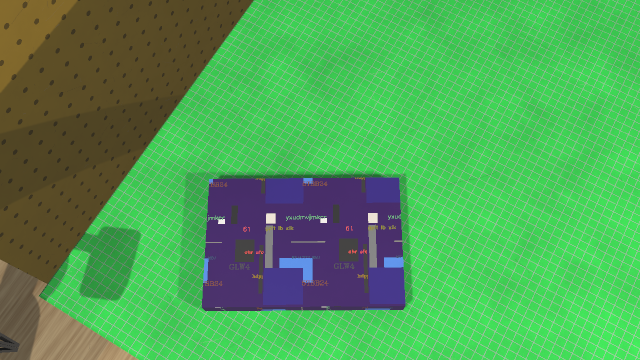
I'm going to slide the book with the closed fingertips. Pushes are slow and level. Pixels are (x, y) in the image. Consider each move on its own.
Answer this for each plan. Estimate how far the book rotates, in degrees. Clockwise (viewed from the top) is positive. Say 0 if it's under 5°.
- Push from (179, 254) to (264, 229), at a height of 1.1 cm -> 10
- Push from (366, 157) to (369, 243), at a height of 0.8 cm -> 28
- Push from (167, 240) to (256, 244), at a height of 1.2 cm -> 0
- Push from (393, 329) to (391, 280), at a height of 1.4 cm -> -13
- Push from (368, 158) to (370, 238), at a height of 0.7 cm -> 26
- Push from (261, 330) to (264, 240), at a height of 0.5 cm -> 31
